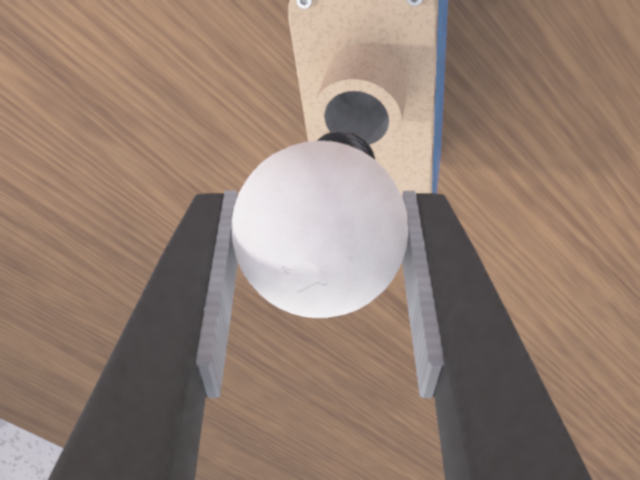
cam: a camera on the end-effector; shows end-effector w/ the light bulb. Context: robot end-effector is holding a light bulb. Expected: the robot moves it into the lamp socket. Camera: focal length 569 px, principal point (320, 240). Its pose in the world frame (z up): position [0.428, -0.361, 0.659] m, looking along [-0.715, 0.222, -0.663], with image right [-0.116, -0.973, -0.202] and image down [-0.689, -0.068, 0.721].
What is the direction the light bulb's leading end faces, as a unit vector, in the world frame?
[-0.33, 0.09, -0.94]

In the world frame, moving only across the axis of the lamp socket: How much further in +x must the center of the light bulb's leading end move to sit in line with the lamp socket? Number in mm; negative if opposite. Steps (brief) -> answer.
Move right ≈ 0.6 mm, along [-0.29, -0.96, 0.00]
Move away from the camera ≈ 2.8 mm, along [-0.96, 0.29, 0.00]
x: 0.6 × -0.29 + 2.8 × -0.96 = -2.9 mm
Answer: -2.9

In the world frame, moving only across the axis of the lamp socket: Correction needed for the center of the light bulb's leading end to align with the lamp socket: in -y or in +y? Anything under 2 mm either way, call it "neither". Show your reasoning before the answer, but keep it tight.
Move right ≈ 0.6 mm, along [-0.29, -0.96, 0.00]
Move away from the camera ≈ 2.8 mm, along [-0.96, 0.29, 0.00]
y: 0.6 × -0.96 + 2.8 × 0.29 = 0.2 mm
Answer: neither

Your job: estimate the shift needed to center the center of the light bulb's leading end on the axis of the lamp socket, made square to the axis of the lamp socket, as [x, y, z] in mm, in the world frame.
[-2.9, 0.2, 0.0]

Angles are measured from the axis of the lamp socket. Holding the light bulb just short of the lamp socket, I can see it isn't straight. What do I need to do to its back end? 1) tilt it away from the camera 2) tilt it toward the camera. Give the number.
1

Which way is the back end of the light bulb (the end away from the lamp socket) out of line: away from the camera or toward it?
Toward it

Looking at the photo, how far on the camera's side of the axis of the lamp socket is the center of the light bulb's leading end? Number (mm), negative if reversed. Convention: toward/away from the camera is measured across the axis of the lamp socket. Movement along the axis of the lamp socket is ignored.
2.8

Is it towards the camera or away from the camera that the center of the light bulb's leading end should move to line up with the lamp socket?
Away
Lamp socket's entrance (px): (356, 119)
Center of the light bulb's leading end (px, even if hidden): (342, 162)
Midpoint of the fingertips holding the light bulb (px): (319, 208)
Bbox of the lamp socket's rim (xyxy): [324, 90, 389, 146]
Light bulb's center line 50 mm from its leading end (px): (308, 265)
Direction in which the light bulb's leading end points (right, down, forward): [0.14, -0.46, 0.88]

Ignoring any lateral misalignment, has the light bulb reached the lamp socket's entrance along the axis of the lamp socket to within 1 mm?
No
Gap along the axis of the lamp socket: 22.0 mm
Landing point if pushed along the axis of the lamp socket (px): (356, 110)
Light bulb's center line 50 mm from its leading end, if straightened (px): (293, 334)
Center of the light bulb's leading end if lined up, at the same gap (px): (342, 171)
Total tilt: 20 degrees
